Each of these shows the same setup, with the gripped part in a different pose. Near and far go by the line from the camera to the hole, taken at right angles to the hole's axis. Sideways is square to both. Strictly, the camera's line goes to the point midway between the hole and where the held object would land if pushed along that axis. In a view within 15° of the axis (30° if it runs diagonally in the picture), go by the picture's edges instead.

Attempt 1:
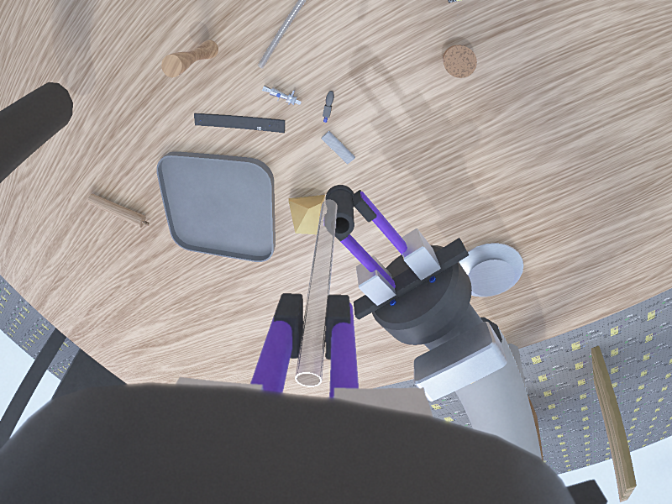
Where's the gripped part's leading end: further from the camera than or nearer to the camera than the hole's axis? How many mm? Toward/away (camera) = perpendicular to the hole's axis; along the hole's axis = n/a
Nearer, 24 mm
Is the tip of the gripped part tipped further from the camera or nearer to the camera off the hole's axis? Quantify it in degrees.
Nearer, 4.2°
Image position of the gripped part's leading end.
(329, 206)
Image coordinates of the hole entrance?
(340, 225)
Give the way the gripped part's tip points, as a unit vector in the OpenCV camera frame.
[0.05, -0.60, 0.80]
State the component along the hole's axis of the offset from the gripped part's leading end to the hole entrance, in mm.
25 mm

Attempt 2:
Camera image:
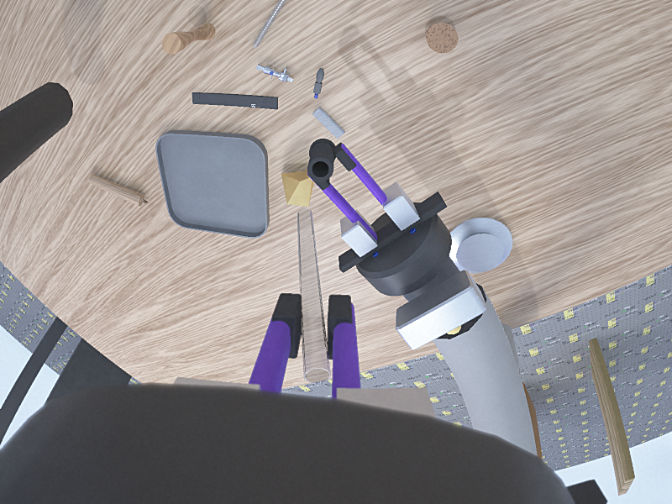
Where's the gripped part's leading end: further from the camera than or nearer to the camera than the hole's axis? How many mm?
Further, 4 mm
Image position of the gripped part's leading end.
(304, 215)
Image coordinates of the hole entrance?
(320, 169)
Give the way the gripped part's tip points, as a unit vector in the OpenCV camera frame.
[-0.10, -0.55, 0.83]
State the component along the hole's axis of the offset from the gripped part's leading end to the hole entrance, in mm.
55 mm

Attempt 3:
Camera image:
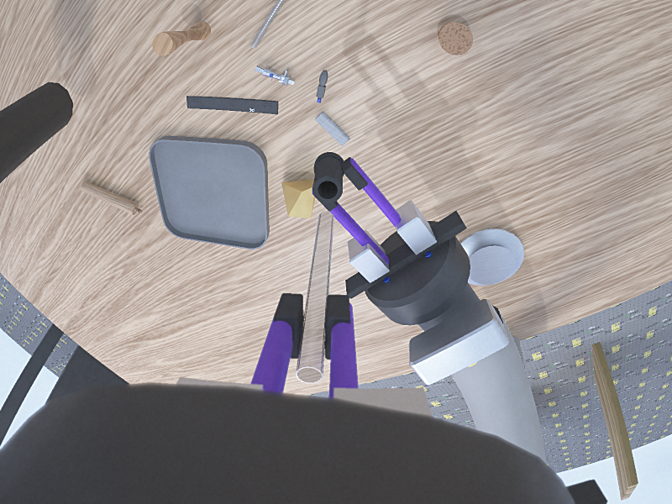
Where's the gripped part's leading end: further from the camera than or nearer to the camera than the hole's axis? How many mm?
Further, 4 mm
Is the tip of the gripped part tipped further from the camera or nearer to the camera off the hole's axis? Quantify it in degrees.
Further, 1.0°
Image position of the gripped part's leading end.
(326, 217)
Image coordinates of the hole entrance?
(327, 190)
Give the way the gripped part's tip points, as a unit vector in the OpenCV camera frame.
[0.03, -0.53, 0.85]
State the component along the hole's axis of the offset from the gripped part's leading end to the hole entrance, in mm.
23 mm

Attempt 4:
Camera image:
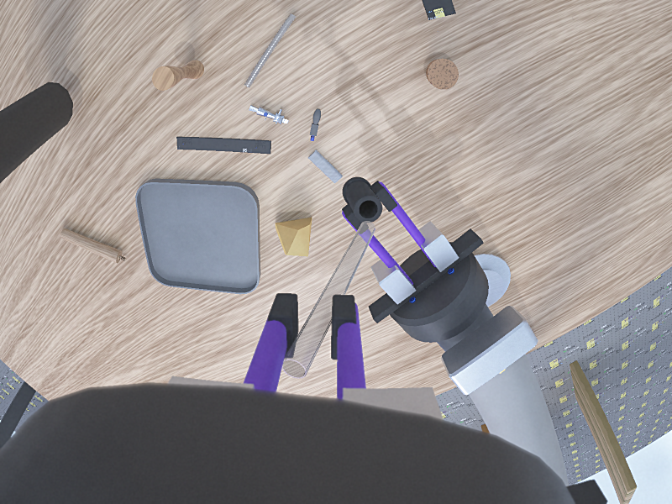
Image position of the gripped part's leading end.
(367, 228)
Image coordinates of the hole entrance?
(368, 209)
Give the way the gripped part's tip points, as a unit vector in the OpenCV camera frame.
[0.28, -0.46, 0.84]
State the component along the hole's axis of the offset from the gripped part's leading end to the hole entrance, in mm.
26 mm

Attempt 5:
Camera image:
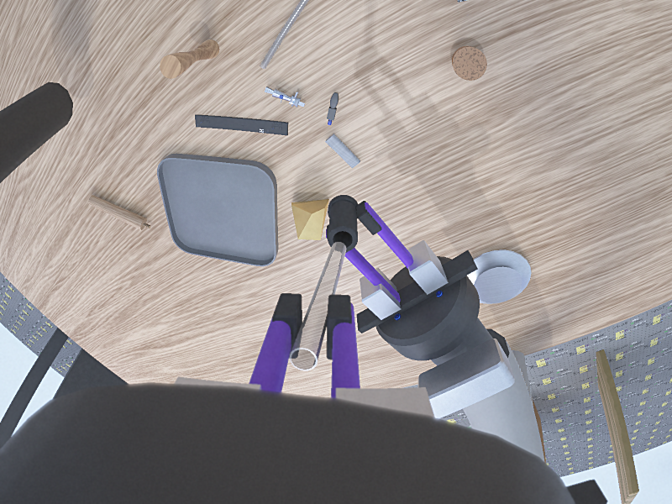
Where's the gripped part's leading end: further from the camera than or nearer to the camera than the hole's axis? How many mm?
Nearer, 2 mm
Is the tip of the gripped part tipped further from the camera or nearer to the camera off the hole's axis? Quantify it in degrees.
Further, 14.6°
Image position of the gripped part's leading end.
(338, 248)
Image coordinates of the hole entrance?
(342, 239)
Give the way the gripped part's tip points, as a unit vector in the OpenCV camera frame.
[0.11, -0.32, 0.94]
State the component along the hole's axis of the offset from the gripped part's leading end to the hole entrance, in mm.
13 mm

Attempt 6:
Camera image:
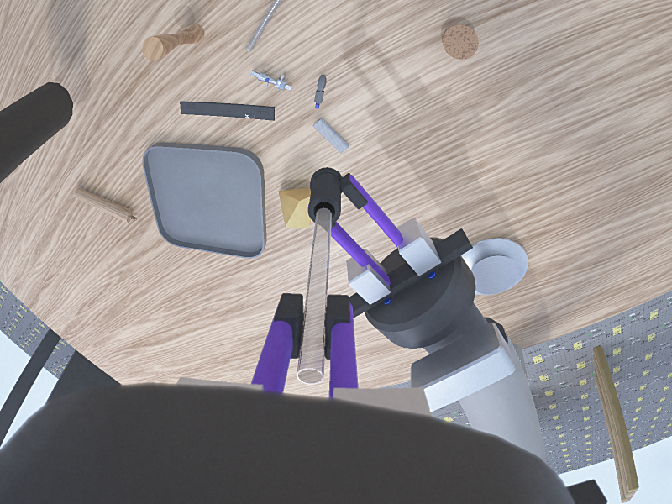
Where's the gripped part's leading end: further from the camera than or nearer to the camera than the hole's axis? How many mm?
0 mm
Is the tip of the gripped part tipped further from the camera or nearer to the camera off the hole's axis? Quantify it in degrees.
0.0°
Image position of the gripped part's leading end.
(324, 215)
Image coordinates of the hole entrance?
(324, 211)
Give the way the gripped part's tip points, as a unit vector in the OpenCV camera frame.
[0.01, -0.55, 0.84]
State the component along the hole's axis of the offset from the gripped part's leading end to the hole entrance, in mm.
4 mm

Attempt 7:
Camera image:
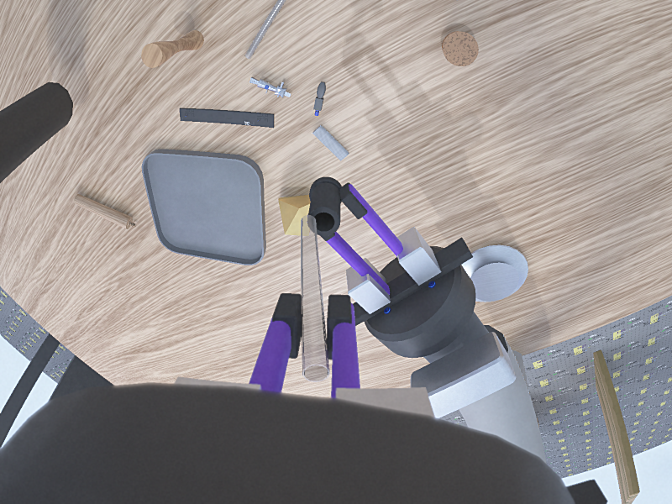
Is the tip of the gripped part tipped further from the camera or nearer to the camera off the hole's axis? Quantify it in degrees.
Further, 2.9°
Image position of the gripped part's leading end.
(308, 221)
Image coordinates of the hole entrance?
(323, 222)
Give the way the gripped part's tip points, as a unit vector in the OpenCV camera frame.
[-0.09, -0.50, 0.86]
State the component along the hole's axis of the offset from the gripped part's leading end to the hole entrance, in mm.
1 mm

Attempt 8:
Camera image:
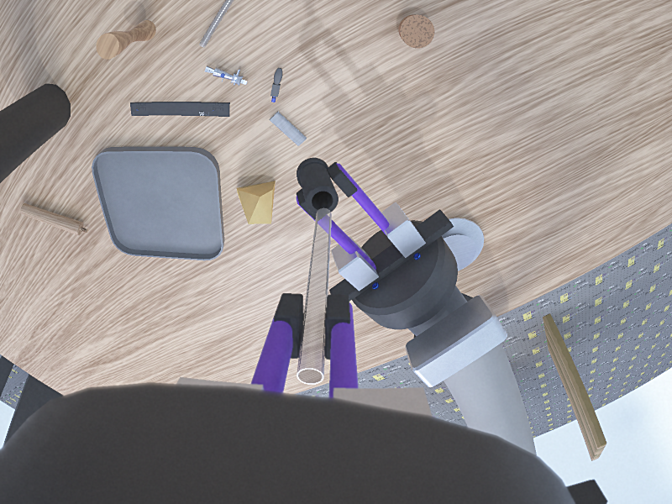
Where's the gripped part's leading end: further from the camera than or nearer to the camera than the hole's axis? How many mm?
Further, 4 mm
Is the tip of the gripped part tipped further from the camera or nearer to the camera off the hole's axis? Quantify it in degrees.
Further, 4.0°
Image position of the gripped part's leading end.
(324, 215)
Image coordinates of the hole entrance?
(322, 200)
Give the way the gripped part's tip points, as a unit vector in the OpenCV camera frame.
[0.01, -0.55, 0.84]
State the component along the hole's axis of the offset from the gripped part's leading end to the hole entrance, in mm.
6 mm
